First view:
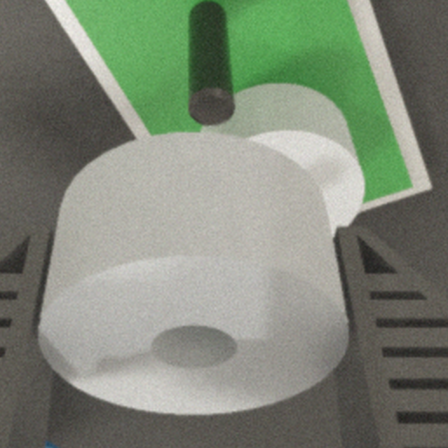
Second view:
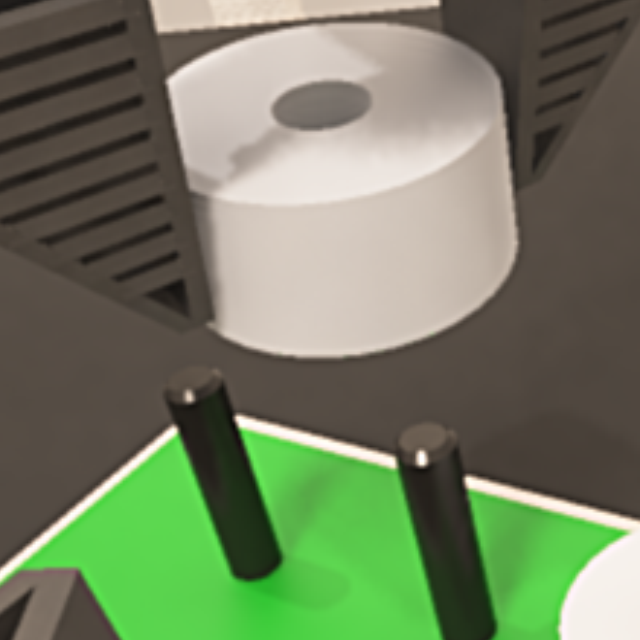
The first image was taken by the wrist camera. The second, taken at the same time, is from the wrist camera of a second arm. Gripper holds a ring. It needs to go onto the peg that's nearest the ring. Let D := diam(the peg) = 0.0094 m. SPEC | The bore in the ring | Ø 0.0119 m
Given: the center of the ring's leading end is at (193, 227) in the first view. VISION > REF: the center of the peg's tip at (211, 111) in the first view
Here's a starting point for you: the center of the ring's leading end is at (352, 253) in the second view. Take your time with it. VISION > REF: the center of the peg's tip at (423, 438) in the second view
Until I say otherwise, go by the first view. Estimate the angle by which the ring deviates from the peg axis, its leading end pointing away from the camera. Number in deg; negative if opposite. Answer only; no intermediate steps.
-7
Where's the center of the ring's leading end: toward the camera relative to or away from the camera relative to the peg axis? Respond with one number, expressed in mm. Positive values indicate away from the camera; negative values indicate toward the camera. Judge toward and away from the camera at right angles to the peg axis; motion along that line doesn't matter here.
0
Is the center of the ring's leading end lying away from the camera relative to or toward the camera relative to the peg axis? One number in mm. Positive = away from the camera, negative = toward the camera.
0
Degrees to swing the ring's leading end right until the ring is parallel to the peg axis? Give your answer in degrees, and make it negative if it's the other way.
0
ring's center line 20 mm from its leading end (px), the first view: (193, 339)
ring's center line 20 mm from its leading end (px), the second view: (323, 114)
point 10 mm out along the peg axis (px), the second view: (409, 381)
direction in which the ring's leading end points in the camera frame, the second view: [0.02, 0.73, 0.68]
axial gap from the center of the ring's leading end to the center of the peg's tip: 32 mm
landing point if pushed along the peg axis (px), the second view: (401, 450)
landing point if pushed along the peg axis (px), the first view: (192, 112)
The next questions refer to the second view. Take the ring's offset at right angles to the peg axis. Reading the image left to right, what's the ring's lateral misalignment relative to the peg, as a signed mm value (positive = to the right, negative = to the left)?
-3 mm
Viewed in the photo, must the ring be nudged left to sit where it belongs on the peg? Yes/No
No
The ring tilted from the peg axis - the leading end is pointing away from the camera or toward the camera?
away
